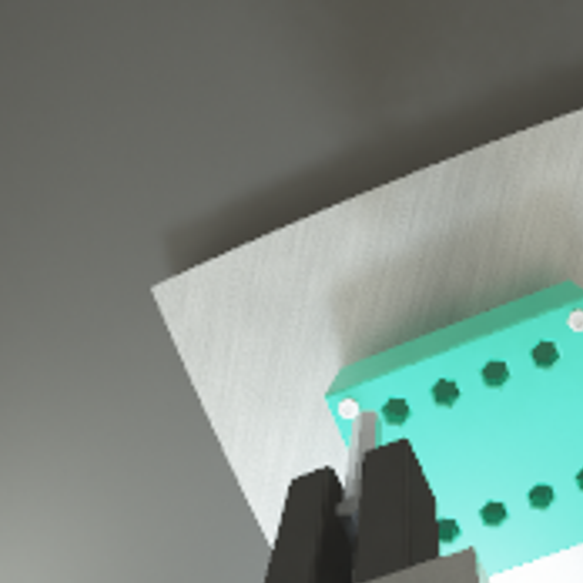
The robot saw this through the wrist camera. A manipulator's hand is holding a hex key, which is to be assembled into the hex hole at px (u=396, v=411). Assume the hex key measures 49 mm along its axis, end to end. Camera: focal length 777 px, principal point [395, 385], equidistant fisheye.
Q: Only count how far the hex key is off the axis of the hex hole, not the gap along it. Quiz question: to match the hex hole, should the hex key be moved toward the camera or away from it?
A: Away from it
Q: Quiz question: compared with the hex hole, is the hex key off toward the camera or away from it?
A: Toward it
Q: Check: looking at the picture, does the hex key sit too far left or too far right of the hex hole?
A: Too far left
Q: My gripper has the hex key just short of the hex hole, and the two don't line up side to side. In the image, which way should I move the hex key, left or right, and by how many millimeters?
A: Right, 6 mm
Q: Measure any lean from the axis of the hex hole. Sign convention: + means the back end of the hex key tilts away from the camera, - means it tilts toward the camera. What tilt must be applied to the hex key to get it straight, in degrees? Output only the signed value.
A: -6
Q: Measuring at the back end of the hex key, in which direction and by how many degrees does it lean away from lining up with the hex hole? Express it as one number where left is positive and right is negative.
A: -5°
